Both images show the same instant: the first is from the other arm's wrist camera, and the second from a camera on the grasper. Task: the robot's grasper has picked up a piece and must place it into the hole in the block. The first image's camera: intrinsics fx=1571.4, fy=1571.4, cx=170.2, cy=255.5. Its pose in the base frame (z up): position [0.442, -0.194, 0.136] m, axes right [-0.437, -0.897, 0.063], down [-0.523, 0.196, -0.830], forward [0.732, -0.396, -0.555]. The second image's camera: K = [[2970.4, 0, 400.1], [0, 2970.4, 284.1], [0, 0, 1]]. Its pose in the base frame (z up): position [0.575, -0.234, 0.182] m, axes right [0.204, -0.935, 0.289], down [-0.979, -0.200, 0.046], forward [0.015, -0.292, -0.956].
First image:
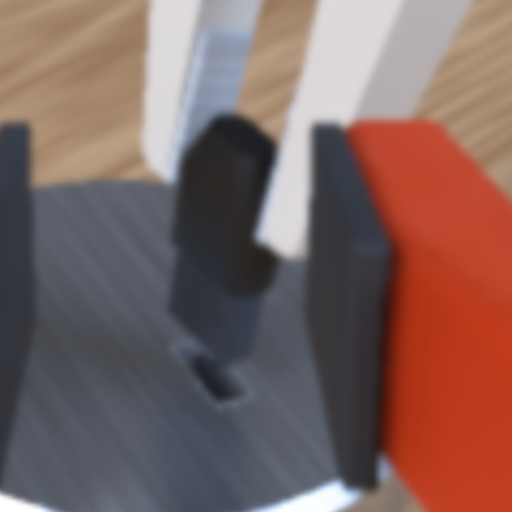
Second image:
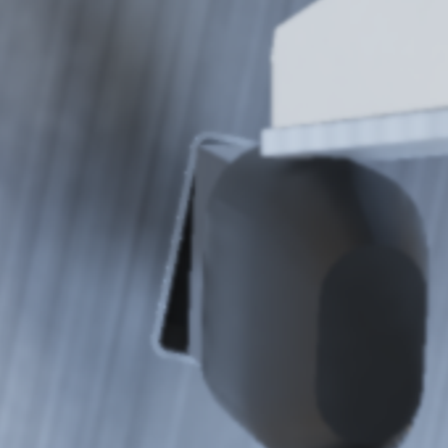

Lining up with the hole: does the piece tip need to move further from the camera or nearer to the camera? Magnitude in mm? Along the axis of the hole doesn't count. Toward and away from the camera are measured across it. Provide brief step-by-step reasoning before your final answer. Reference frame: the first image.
The first image: tip at (209, 334), hole at (211, 371)
The second image: tip at (231, 252), hole at (220, 251)
Let g be the gap along the axis, d the offset away from the first image's camera, and s the offset to the right in the first image
s ≈ -0.7 mm
In the first image it looks 4.5 mm out along the axis: 0.79 g + 0.61 d = 4.5
In the second image it looks -0.1 mm across the axis (down is positive): -0.83 d + 0.56 s = -0.1
Solving: g = 6.0 mm, d = -0.4 mm
Final answer: further, 0.4 mm
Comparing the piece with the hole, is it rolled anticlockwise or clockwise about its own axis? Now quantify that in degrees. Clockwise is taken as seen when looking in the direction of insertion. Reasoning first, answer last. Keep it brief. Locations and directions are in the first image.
Across its tip, its midline runs from (194, 340) to (223, 328)
Matched to the hole, that would run from (192, 338) to (225, 330)
So it's rolled about 11° anticlockwise
Final answer: anticlockwise, 11 degrees
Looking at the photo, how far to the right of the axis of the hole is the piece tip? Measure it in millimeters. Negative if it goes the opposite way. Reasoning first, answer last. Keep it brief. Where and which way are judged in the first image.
Tip at (209, 334), hole at (211, 371)
Gap along the axis ≈ 6.0 mm
Pushed straight in, it lands at (205, 372)
Its miss has a component of 5.7 px to the left
Scale that way ≈ 7.96 px/mm
Offset = 5.7 / 7.96 = 0.7 mm
Final answer: -0.7
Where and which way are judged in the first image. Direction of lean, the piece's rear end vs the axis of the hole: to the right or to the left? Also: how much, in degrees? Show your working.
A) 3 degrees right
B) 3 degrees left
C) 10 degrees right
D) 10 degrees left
Tip at (209, 334)
30 mm back along its center line: (244, 135)
If it were straight, that would be at (229, 121)
The difference has a component of 16.0 px to the right
At about 8.92 px/mm, that's 16.0 / 8.92 = 1.8 mm
Its rear end leans asin(1.8 / 30) = 3° that way, so its tip points to the left
Final answer: A
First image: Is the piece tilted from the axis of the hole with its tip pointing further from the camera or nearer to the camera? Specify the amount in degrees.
further, 5 degrees
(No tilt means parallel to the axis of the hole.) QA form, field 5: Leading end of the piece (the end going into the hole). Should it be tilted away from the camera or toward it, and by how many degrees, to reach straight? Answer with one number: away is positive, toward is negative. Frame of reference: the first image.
-5°
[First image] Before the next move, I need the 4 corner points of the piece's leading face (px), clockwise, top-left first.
(165, 312), (194, 300), (253, 357), (224, 369)
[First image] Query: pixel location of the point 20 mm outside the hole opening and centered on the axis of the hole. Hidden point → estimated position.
(224, 238)
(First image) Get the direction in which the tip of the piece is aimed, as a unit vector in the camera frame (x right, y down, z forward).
[-0.12, 0.77, 0.63]
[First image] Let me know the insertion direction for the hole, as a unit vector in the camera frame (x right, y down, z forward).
[-0.06, 0.83, 0.55]
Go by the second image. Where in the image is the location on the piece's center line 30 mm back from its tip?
(371, 344)
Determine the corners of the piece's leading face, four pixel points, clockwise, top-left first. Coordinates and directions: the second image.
(195, 144), (274, 145), (266, 357), (187, 358)
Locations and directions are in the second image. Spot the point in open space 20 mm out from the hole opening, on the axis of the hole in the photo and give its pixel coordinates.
(310, 265)
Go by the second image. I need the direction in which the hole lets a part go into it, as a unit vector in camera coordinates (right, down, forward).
[-0.29, -0.05, 0.96]
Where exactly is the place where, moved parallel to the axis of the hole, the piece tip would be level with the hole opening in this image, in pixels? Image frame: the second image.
(206, 248)
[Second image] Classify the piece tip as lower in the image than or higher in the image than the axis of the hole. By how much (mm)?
higher, 0.2 mm
